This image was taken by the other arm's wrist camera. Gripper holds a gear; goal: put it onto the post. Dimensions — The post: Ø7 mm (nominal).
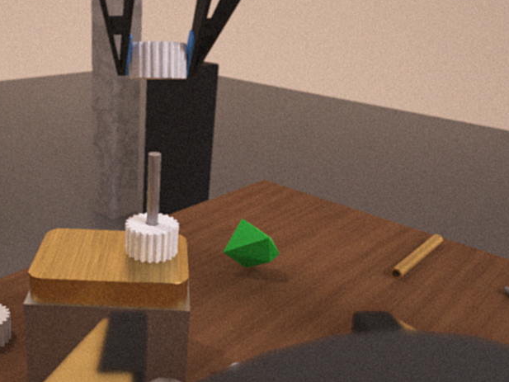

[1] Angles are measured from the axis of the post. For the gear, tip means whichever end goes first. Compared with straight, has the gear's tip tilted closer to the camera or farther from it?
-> Closer to the camera.
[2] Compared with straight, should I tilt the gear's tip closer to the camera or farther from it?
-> Farther from the camera.
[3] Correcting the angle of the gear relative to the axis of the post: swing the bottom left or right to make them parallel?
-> Left
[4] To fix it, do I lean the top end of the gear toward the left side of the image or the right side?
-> Right side
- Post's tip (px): (154, 153)
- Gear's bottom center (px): (156, 78)
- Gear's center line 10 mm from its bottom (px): (156, 59)
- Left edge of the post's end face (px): (148, 153)
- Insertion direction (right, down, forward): [-0.04, 0.93, 0.38]
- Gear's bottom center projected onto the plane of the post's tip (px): (154, 152)
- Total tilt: 12 degrees
